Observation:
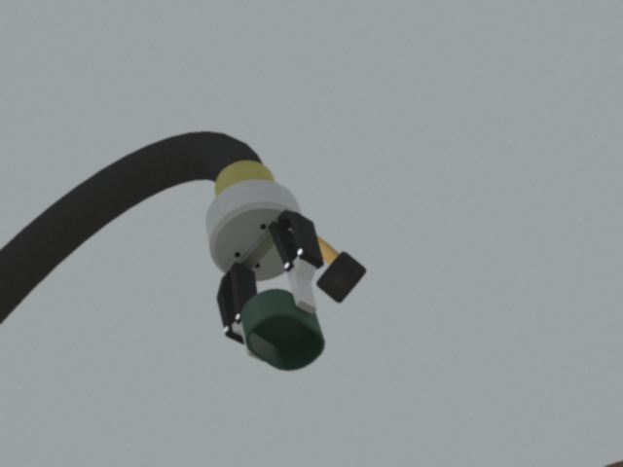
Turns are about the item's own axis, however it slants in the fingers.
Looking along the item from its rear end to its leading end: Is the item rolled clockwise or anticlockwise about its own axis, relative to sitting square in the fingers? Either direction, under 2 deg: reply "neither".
Anticlockwise
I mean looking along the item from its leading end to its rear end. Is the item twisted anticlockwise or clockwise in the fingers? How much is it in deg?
7 deg clockwise
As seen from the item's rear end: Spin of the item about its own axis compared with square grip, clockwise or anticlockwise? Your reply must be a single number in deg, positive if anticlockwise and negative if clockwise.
+7
